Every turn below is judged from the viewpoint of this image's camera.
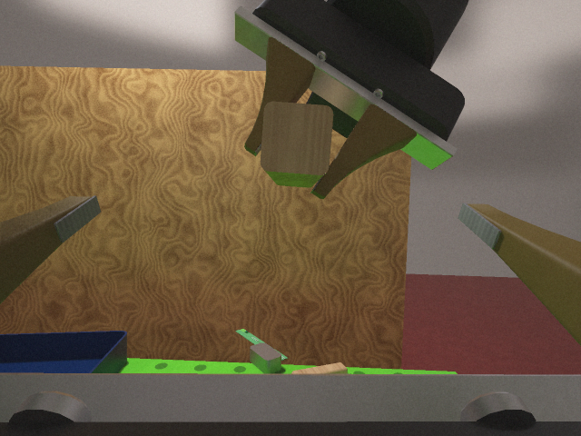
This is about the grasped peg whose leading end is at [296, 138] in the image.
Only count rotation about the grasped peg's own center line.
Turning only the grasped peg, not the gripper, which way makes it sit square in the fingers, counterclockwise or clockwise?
Clockwise
